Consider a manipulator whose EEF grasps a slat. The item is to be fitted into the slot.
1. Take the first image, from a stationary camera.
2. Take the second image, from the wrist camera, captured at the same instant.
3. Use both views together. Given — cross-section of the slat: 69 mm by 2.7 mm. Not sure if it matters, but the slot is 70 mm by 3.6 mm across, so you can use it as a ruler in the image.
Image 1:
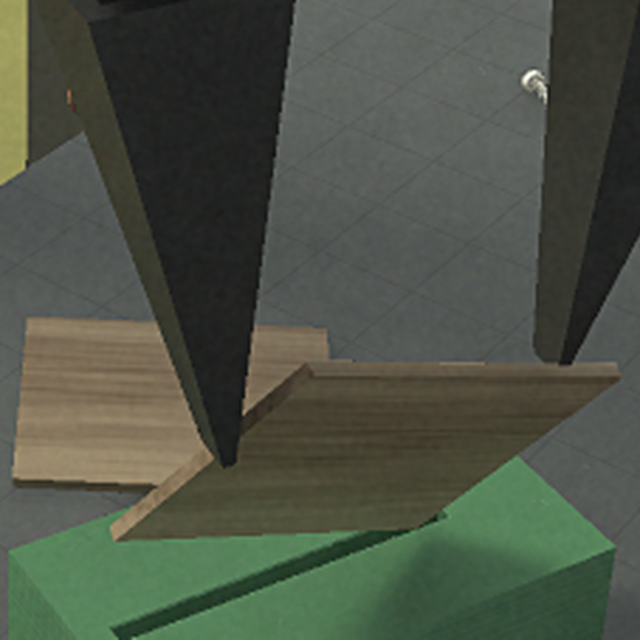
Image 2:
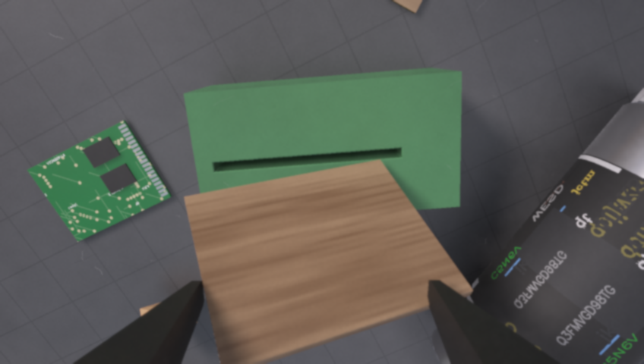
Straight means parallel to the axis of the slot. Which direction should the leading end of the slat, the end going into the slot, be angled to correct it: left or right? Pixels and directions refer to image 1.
right
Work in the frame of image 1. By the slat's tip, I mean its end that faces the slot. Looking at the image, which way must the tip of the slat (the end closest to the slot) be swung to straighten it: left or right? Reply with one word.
right
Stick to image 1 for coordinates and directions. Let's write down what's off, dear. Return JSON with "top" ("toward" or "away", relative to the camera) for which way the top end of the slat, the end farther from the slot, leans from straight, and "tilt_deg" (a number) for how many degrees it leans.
{"top": "toward", "tilt_deg": 14}
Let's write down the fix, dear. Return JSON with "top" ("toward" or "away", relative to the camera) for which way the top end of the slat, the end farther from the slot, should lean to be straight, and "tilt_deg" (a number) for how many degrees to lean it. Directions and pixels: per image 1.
{"top": "away", "tilt_deg": 14}
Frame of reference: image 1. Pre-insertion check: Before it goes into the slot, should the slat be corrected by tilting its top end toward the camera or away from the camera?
Its top end should be tilted 14° away from the camera.
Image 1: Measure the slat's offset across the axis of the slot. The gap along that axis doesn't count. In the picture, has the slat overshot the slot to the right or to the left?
It has overshot to the left.
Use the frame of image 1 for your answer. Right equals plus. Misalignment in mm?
-3.5 mm
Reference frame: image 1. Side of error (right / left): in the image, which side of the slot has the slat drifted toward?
Left
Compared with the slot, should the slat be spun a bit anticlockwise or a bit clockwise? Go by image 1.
anticlockwise
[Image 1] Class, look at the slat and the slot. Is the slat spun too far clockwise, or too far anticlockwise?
clockwise
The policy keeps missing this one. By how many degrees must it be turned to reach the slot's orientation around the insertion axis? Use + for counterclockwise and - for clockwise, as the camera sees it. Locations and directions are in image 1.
5°
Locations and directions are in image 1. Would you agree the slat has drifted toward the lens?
Yes
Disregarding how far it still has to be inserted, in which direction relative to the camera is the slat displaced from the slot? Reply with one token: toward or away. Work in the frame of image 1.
toward
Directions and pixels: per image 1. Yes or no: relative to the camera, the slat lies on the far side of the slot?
No
